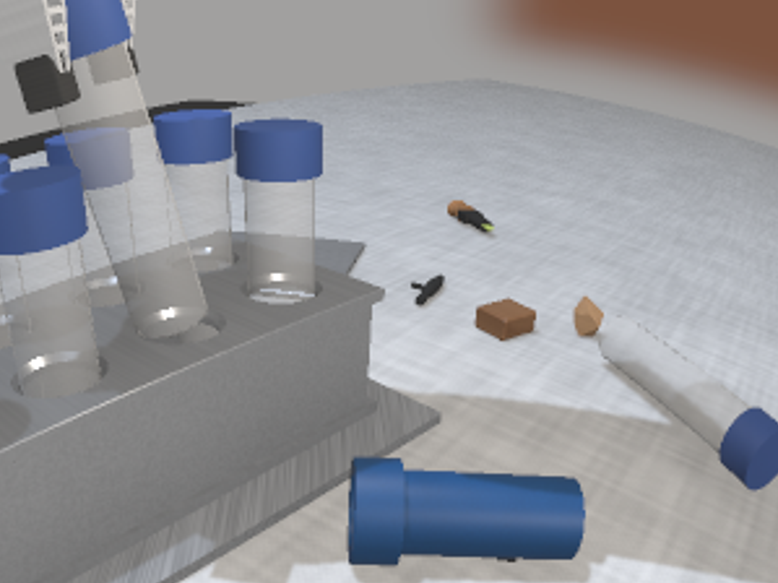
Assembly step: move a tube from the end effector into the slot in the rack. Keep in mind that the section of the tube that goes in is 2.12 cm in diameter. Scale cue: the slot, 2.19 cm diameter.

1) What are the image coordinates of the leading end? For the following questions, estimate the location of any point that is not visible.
(171, 319)

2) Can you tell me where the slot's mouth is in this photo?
(180, 324)

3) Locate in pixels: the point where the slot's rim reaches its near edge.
(182, 340)

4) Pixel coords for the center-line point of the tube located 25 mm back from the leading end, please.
(145, 242)

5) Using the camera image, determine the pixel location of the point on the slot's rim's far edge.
(179, 310)

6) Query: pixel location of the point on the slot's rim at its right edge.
(218, 321)

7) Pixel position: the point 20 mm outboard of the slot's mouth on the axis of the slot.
(175, 259)

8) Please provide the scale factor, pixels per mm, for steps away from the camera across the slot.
1.4

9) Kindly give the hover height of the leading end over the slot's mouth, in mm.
2.2

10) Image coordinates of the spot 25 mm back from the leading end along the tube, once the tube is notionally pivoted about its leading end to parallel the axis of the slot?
(164, 236)

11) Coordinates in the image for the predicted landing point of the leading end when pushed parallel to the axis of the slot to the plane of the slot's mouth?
(172, 326)

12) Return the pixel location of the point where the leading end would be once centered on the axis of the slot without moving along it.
(180, 317)

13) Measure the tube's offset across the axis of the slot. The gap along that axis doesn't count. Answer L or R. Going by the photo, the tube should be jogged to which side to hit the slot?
R

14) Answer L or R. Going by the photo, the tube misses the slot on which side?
L

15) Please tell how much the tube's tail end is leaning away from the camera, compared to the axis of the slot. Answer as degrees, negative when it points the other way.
-5

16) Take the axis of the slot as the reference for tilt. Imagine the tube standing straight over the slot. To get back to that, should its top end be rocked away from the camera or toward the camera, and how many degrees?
Away from the camera, 5 degrees.

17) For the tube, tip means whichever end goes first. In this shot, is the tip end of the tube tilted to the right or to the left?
It's tilted to the right.
